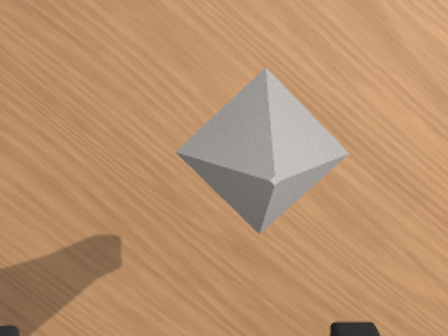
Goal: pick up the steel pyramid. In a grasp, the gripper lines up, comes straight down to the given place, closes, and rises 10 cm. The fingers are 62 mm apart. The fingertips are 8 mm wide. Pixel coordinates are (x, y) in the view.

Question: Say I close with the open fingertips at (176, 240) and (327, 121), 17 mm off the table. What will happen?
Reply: It slips out of the fingers as they lift.
